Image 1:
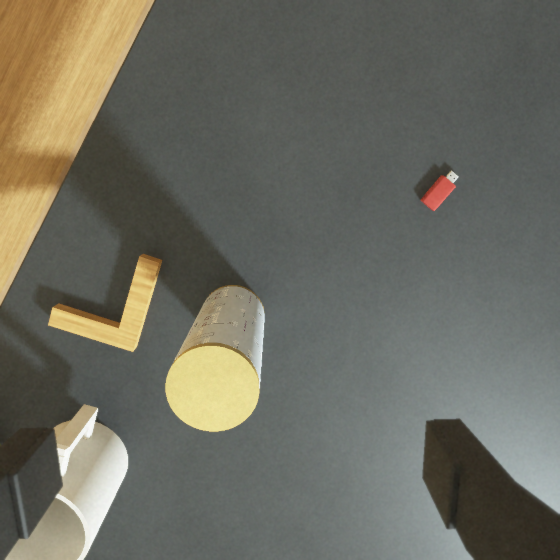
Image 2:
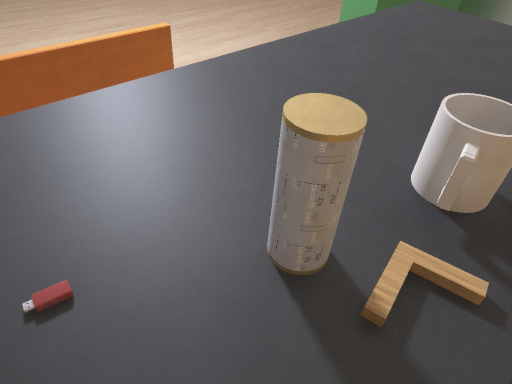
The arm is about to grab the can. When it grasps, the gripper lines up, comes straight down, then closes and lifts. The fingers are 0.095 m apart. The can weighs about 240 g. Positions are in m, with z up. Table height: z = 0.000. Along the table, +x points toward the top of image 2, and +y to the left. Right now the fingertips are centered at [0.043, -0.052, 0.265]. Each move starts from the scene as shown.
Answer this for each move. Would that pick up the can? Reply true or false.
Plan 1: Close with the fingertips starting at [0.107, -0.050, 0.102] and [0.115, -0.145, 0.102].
false
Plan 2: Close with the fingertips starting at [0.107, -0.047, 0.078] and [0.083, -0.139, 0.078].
true
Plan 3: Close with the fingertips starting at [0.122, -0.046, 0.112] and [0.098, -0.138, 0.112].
false
